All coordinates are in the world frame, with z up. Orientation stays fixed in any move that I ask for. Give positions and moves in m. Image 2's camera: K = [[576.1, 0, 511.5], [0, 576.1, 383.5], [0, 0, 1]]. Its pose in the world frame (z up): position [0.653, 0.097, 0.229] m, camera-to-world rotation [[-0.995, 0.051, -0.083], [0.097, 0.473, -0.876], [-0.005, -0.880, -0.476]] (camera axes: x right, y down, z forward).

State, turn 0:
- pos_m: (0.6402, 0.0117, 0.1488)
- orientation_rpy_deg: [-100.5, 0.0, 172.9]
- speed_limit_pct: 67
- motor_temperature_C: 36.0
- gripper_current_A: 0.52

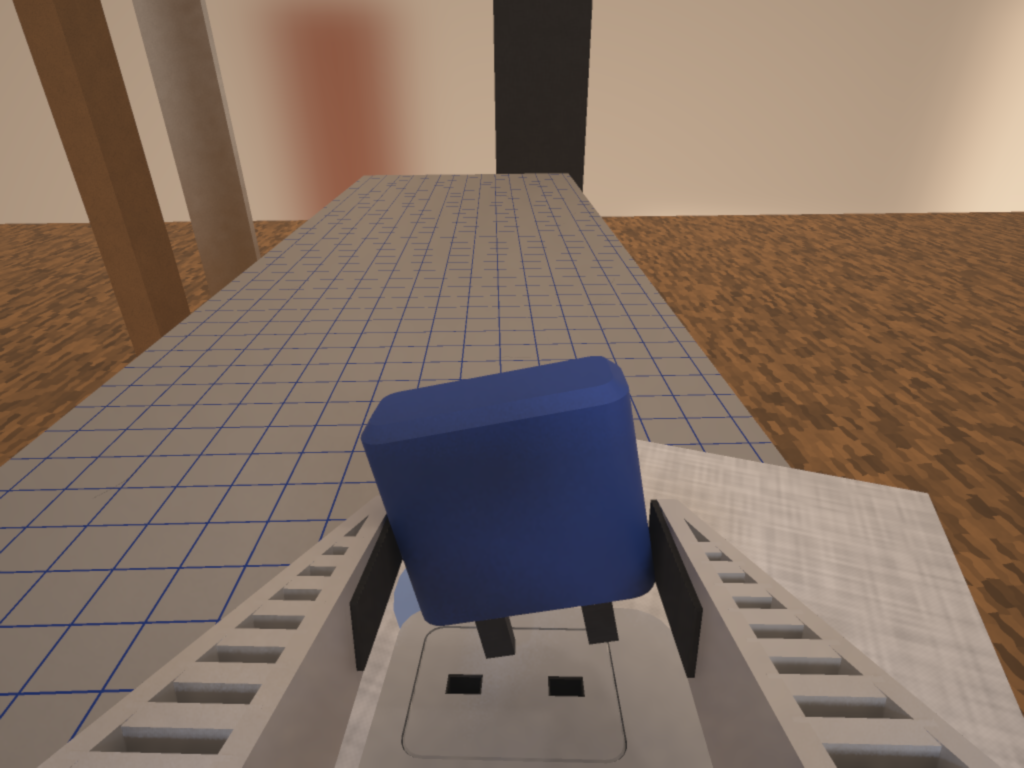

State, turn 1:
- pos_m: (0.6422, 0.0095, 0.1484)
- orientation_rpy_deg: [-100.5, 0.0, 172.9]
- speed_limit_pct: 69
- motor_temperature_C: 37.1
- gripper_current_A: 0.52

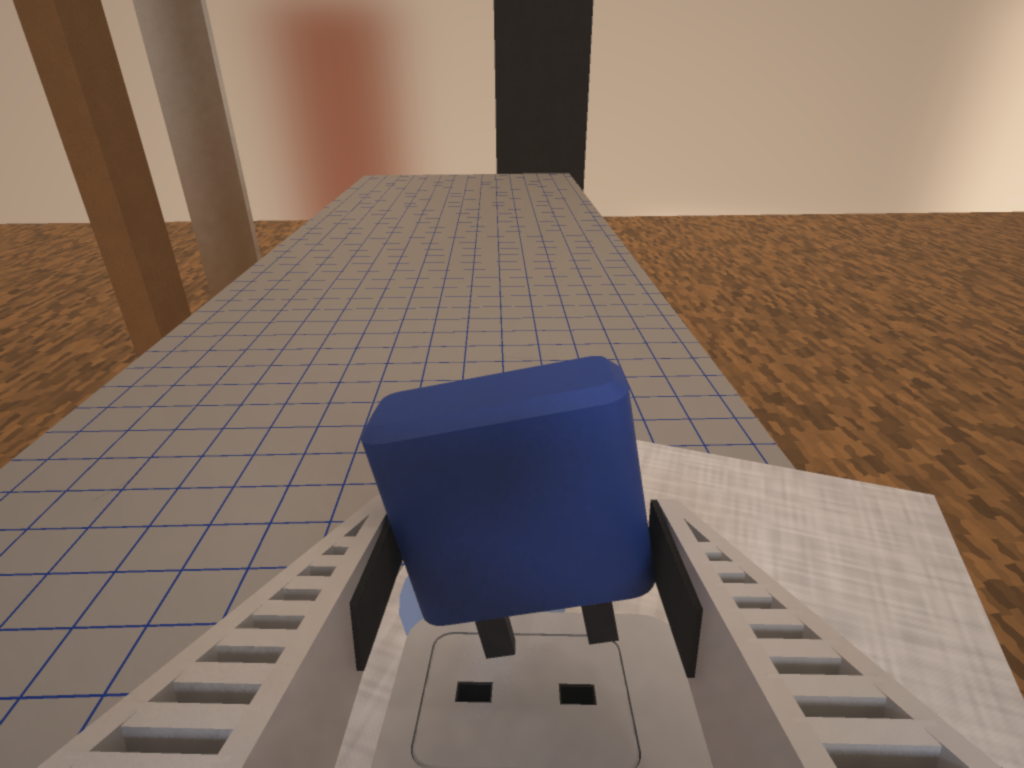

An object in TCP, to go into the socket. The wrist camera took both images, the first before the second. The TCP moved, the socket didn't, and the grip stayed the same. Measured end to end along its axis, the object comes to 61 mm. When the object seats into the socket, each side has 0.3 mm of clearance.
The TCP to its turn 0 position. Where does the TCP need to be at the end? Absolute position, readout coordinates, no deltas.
(0.6402, 0.0117, 0.1488)
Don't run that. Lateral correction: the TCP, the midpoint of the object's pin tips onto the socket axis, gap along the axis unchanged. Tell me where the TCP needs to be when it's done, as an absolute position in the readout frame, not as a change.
(0.6481, 0.0122, 0.1490)
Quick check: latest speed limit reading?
69%
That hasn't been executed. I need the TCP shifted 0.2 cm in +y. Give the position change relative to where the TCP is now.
(0.0000, 0.0020, 0.0000)
